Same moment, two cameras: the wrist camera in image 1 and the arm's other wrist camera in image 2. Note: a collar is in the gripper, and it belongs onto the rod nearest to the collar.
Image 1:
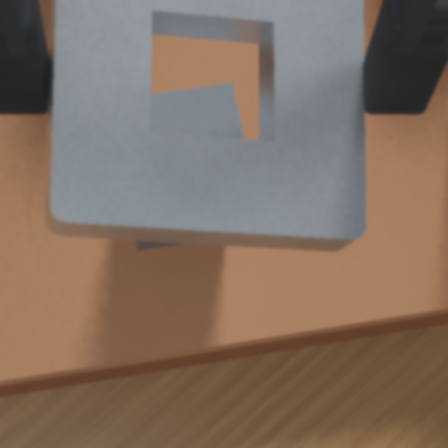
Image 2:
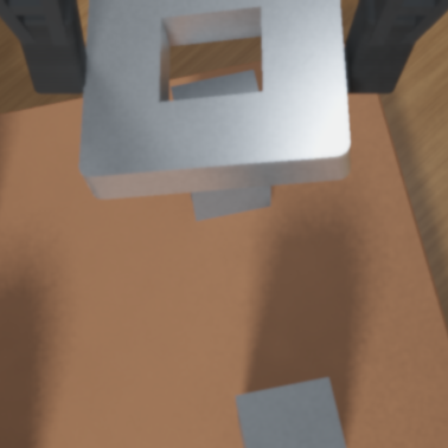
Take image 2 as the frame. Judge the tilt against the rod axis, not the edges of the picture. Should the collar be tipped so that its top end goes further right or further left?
right
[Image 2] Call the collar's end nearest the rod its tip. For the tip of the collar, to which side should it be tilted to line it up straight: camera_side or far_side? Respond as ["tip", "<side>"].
["tip", "far_side"]
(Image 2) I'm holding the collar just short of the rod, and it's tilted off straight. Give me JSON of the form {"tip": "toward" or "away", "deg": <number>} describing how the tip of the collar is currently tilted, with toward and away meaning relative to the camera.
{"tip": "toward", "deg": 5}
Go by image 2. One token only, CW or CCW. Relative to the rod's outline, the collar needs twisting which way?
CCW
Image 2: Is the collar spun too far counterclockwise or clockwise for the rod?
Clockwise
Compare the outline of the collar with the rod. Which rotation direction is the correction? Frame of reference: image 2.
Counterclockwise
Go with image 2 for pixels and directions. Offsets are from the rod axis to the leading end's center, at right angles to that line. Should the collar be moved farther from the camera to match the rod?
Yes
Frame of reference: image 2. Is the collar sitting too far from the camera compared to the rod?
No
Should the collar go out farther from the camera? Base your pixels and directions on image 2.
Yes
